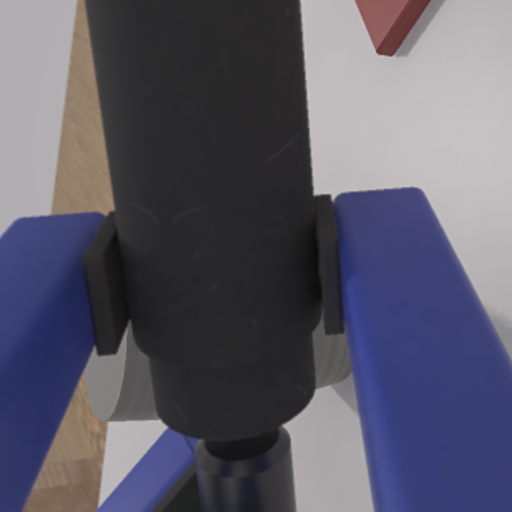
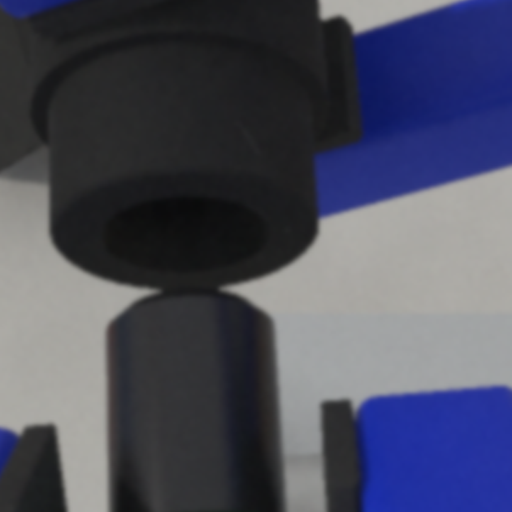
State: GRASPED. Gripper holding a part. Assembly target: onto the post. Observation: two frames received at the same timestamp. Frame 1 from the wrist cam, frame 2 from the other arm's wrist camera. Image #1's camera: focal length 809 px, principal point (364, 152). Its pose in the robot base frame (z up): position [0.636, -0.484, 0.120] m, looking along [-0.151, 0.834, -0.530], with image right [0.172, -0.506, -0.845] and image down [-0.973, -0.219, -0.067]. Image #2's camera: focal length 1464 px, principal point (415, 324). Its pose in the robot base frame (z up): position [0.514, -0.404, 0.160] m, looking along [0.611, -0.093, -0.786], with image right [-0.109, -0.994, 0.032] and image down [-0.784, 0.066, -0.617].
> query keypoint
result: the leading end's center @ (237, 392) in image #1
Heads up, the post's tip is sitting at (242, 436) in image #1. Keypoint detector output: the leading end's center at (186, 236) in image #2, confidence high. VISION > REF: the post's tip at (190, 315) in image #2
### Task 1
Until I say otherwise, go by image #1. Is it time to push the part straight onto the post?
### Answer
Yes. It's lined up and straight, so push it straight on.
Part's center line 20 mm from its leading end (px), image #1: (221, 245)
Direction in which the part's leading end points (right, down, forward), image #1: [0.05, 0.96, 0.28]
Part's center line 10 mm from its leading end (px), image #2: (182, 121)
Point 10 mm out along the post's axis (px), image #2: (185, 194)
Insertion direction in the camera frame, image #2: [0.10, 0.92, -0.39]
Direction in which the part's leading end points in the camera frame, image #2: [0.10, 0.92, -0.39]
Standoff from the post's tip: 6.4 mm
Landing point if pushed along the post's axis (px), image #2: (189, 314)
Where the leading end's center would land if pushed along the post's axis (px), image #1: (241, 436)
